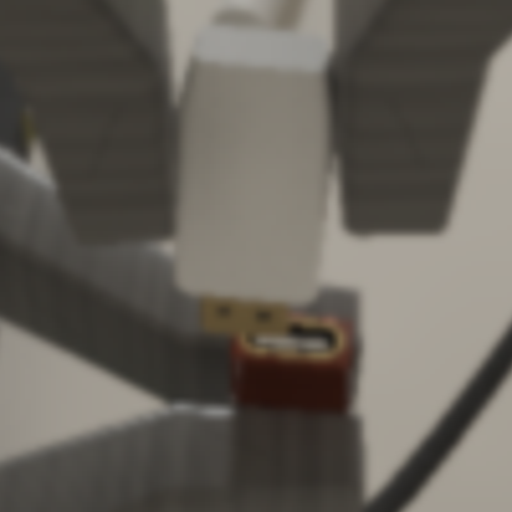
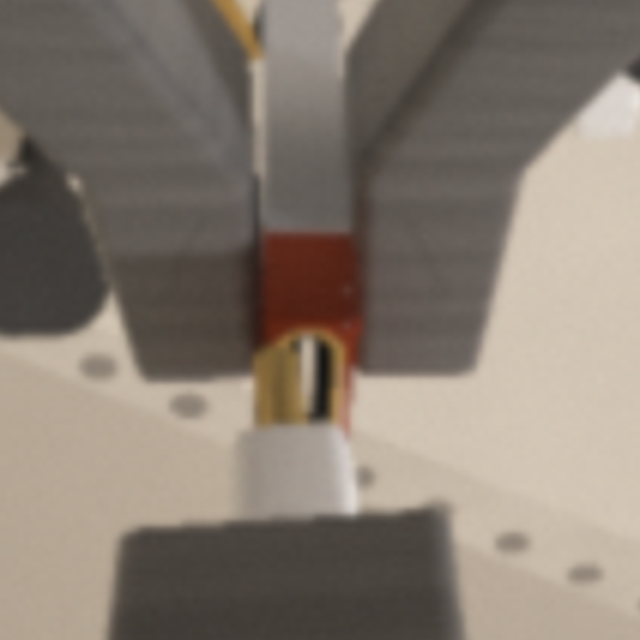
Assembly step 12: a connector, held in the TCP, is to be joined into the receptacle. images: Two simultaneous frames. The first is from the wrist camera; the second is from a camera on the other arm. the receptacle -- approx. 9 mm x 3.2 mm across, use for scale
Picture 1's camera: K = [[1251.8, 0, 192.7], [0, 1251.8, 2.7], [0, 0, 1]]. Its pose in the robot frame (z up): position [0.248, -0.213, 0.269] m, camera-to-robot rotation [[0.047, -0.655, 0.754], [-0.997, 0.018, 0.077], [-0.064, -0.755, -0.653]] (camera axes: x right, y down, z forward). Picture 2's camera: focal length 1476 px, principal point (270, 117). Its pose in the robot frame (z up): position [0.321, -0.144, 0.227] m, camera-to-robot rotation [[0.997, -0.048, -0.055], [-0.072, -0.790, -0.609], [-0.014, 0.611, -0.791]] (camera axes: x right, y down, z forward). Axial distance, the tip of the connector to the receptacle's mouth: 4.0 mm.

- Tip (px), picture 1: (243, 326)
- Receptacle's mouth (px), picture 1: (291, 337)
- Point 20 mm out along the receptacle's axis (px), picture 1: (289, 199)
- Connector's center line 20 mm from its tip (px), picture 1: (253, 168)
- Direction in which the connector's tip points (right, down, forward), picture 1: [-0.02, 0.82, 0.58]
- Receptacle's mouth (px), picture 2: (307, 386)
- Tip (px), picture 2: (275, 388)
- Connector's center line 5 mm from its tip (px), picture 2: (284, 460)
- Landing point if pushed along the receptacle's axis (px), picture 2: (275, 337)
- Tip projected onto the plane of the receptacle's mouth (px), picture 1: (245, 352)
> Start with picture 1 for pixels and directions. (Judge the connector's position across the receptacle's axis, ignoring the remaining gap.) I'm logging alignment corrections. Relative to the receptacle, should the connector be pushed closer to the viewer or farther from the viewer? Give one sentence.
It should be pushed farther from the viewer.
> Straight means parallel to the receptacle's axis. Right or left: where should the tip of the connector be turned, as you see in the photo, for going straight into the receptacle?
right
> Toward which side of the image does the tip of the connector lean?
Left
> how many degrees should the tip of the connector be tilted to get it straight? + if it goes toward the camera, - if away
-5°
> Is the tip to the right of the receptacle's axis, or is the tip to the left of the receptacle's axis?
Left
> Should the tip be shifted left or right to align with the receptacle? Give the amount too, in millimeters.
4.5 mm right
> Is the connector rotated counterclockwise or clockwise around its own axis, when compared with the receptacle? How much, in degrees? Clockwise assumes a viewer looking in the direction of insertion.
1° counterclockwise
